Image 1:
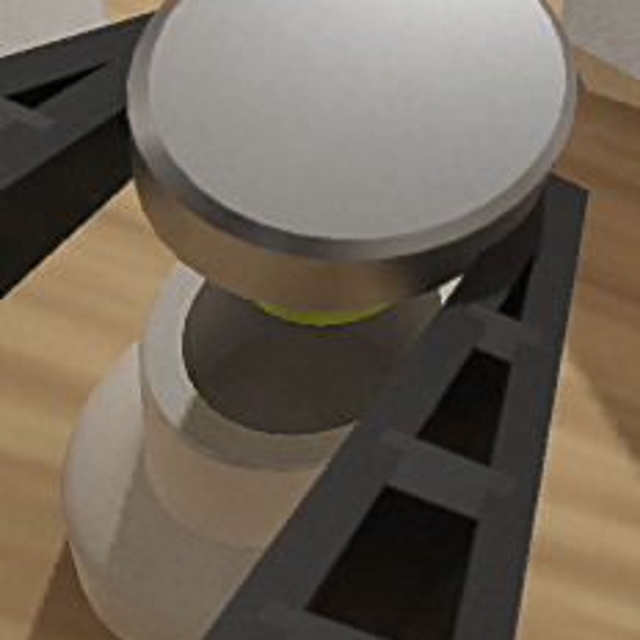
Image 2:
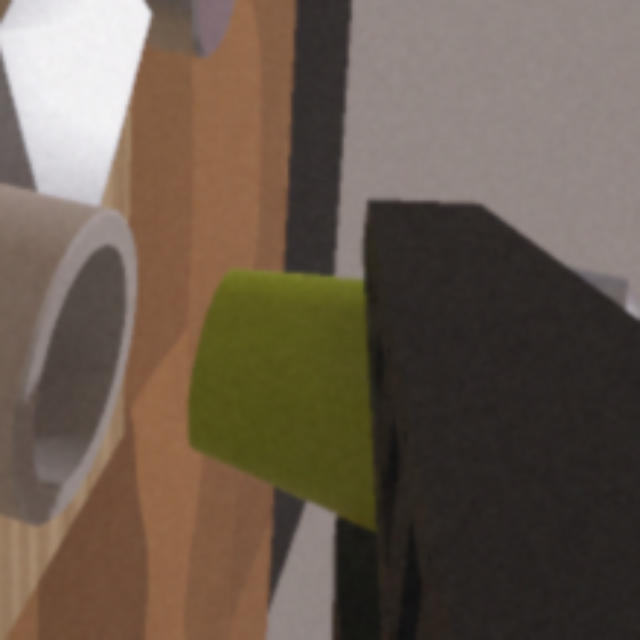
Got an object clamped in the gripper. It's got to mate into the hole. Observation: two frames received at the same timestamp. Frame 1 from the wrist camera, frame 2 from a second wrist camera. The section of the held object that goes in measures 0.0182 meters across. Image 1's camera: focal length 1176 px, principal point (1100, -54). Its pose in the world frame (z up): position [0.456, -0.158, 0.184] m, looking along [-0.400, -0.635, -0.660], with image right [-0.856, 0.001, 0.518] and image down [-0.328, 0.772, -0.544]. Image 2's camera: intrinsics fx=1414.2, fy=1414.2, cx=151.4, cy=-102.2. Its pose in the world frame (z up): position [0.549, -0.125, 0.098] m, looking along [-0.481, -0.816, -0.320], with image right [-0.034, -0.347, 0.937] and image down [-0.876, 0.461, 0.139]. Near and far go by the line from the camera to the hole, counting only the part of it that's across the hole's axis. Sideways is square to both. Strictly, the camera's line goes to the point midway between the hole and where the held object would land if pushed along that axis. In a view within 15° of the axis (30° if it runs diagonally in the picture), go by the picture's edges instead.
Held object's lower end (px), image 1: (336, 241)
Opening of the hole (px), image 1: (319, 322)
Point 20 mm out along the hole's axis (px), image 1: (339, 235)
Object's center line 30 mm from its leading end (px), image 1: (374, 72)
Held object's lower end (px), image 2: (216, 358)
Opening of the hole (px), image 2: (83, 364)
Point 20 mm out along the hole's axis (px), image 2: (329, 429)
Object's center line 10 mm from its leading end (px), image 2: (340, 389)
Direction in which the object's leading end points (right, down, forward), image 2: [-0.94, -0.14, 0.32]
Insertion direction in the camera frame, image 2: [-0.94, -0.14, 0.32]
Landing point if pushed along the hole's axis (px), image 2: (98, 328)
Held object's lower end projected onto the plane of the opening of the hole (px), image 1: (326, 283)

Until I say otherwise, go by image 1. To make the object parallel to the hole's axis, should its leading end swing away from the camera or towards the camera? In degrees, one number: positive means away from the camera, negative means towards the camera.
0

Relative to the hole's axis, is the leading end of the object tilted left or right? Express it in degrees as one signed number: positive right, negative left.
0

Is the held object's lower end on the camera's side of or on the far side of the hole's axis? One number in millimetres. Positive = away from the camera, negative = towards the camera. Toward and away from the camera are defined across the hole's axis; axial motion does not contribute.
3

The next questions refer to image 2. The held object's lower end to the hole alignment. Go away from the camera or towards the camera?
Towards

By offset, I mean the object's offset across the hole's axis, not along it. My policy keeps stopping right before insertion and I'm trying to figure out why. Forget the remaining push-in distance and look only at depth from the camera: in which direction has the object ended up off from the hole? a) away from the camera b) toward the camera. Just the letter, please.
a
